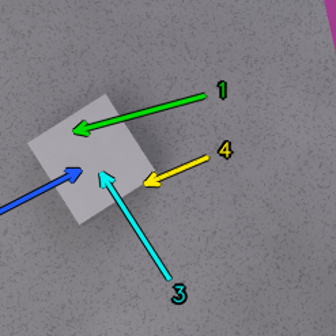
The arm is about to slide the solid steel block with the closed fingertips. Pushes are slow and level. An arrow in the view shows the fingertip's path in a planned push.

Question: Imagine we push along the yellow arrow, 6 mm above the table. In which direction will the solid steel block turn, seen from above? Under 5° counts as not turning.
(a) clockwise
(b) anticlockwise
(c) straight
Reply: a
